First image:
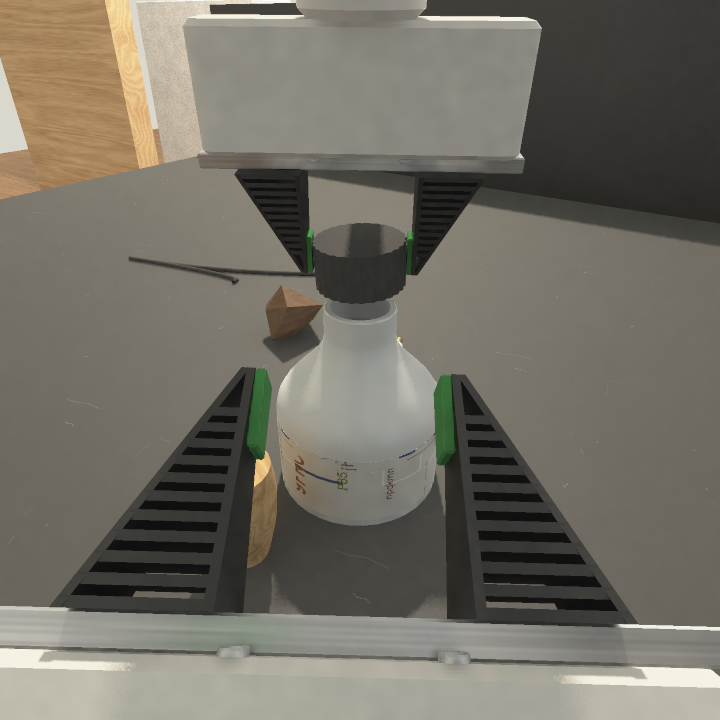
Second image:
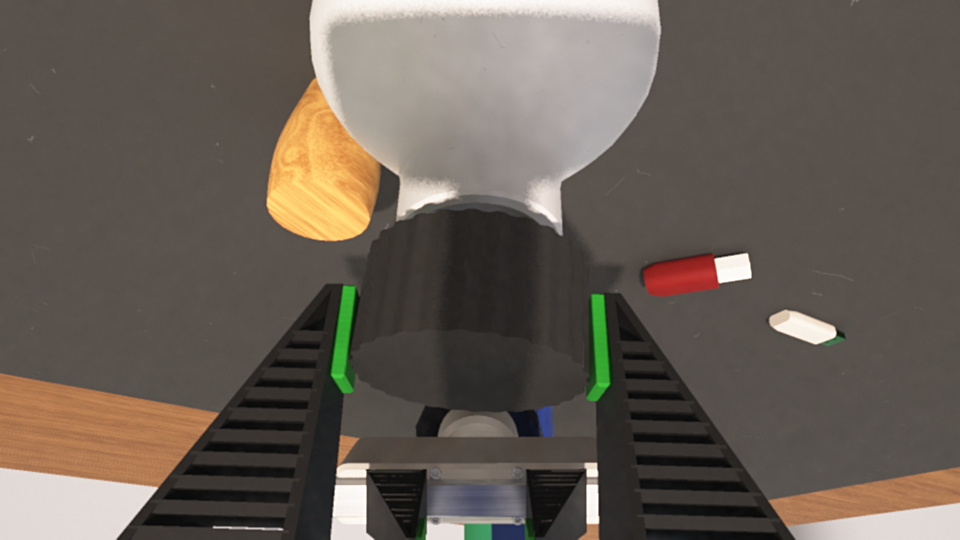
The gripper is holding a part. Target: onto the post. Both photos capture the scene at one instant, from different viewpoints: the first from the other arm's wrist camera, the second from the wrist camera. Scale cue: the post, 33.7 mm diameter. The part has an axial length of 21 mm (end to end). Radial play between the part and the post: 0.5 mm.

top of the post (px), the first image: [360, 306]
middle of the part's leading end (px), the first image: [360, 282]
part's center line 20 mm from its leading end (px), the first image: [359, 240]
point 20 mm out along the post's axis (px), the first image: [360, 264]
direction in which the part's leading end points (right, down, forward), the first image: [0.04, 0.83, 0.55]
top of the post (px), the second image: [478, 244]
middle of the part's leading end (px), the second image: [477, 271]
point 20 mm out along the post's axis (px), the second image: [475, 335]
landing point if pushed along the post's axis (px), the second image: [479, 230]
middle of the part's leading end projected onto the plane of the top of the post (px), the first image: [360, 301]
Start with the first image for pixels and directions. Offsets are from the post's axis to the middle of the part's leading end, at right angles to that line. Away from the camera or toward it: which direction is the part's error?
Away from the camera.
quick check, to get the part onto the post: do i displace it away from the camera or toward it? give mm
toward the camera, 5.0 mm
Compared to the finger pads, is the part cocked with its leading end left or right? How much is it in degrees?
right, 2.7 degrees
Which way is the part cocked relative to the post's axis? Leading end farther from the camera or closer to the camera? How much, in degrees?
farther, 1.9 degrees
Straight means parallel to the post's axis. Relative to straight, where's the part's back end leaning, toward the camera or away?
It's leaning toward the camera.
